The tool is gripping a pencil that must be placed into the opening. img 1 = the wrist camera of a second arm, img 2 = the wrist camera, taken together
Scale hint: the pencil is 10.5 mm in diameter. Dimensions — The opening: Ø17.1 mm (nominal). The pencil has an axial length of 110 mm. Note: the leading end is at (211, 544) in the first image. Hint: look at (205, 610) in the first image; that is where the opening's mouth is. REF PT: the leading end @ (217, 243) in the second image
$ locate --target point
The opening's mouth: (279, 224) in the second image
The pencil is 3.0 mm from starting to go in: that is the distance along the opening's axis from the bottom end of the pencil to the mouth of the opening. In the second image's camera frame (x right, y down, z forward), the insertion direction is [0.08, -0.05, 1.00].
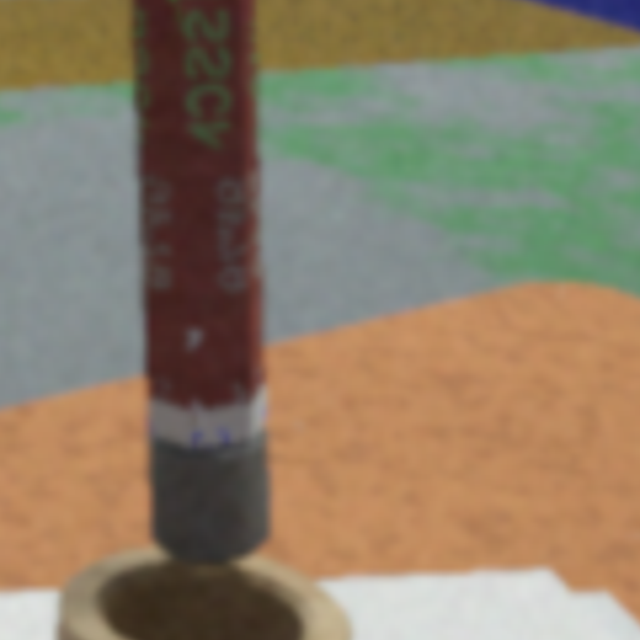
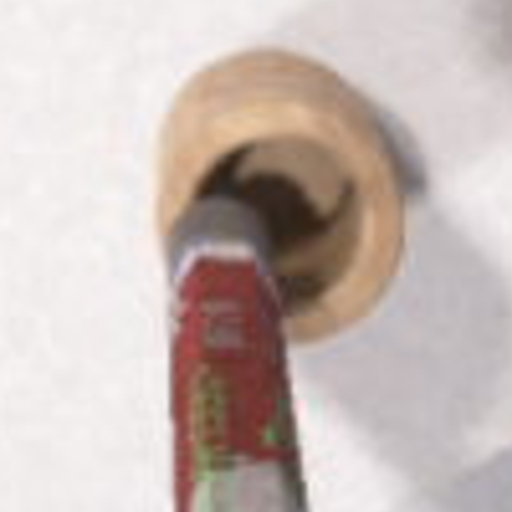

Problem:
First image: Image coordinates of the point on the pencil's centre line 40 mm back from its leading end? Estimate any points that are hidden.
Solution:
(196, 89)
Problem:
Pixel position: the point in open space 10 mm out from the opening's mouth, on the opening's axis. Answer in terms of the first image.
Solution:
(217, 500)
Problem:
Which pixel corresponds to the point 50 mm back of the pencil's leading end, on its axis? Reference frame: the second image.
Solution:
(240, 495)
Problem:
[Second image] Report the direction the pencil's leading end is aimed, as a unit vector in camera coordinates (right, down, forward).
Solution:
[0.07, -0.18, 0.98]
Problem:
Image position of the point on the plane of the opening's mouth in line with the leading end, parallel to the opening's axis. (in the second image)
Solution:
(217, 235)
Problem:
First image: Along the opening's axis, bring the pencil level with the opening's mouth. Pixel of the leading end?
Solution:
(207, 576)
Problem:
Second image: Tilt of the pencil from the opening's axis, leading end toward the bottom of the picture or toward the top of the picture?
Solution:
Up
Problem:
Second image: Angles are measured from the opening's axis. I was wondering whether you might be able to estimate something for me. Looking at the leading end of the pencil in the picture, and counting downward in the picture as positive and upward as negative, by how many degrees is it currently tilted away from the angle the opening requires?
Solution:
-7°
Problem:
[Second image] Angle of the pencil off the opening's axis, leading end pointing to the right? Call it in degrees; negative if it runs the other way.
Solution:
-1
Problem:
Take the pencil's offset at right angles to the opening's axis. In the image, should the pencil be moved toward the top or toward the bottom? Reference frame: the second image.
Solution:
Top
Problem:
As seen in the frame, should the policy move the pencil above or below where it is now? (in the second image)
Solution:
Above
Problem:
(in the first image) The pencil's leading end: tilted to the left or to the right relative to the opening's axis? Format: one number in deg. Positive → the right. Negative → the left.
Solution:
7
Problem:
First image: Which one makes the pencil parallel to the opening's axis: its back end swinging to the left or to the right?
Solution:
Right
